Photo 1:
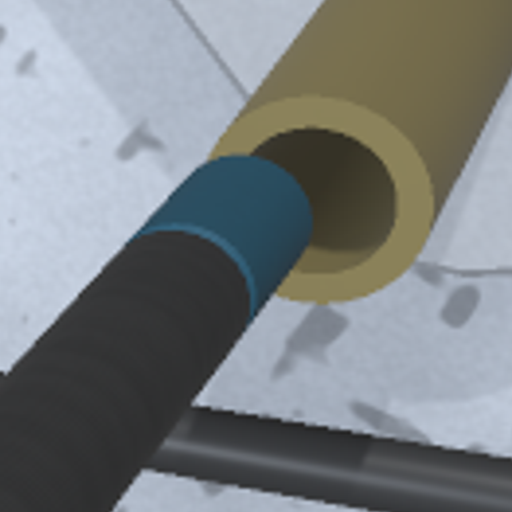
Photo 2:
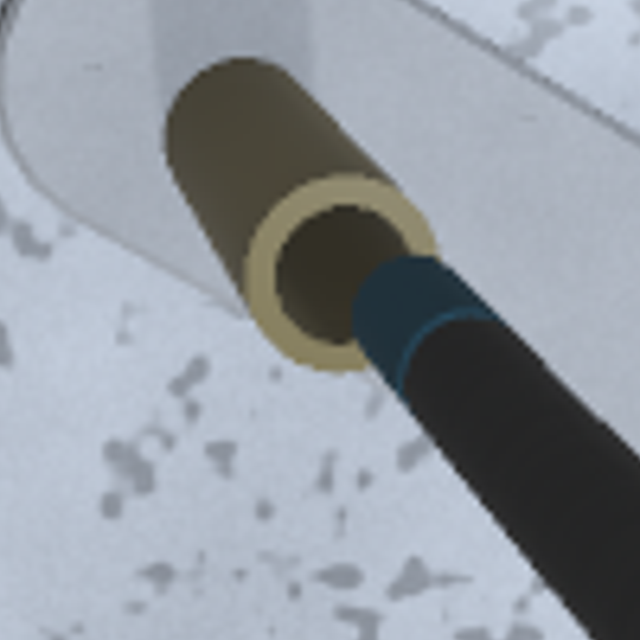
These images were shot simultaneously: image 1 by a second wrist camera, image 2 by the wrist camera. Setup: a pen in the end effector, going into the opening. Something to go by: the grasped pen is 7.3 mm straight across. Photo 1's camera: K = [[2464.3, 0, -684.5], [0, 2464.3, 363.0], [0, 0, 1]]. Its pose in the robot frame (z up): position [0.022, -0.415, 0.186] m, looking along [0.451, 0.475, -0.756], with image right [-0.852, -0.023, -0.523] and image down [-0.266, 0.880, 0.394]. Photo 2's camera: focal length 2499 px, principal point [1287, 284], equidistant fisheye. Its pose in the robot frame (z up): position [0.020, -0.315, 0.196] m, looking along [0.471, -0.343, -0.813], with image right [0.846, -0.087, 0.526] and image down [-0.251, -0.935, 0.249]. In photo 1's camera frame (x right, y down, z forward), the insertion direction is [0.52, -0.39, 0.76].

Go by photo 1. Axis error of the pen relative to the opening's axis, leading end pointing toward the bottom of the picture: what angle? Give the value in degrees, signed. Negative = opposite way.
2
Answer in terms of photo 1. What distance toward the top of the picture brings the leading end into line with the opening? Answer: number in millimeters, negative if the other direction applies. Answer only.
-1.2
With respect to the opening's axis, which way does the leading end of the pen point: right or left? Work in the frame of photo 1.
Right
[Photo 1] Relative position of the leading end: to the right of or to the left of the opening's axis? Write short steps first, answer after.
Leading end at [246, 213], opening at [313, 201]
Gap along the axis ≈ 6.4 mm
Pushed straight in, it lands at [273, 173]
Its miss has a component of 45.0 px left
Scale that way ≈ 18.97 px/mm
Offset = 45.0 / 18.97 = 2.4 mm
Answer: Left
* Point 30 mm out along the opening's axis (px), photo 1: [173, 424]
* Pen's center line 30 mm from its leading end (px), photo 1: [71, 424]
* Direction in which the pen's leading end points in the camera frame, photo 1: [0.55, -0.36, 0.76]
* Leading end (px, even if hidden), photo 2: [406, 309]
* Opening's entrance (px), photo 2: [343, 275]
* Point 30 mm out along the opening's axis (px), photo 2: [457, 424]
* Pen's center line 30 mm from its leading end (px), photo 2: [560, 483]
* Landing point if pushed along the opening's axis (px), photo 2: [384, 282]
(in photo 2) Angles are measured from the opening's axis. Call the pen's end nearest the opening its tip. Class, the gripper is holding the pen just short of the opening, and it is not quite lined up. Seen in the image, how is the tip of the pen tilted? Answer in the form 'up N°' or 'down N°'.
up 2°
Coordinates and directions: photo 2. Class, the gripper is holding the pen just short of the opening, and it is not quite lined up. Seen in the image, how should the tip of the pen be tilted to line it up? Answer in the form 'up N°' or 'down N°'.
down 2°
